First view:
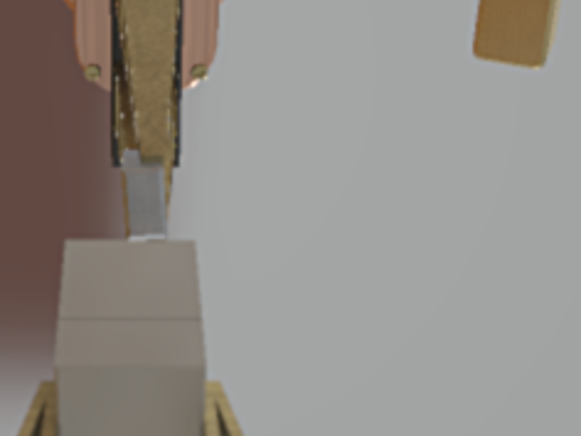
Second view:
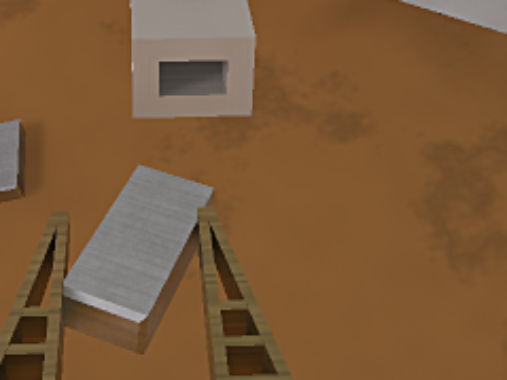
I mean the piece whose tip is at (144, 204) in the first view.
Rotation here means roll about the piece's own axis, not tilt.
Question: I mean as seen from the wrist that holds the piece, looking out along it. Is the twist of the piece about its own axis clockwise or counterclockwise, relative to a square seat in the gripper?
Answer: Clockwise
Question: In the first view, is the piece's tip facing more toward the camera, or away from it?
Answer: Toward
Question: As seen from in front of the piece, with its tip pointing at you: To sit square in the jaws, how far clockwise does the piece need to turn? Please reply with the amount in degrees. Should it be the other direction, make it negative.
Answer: 4
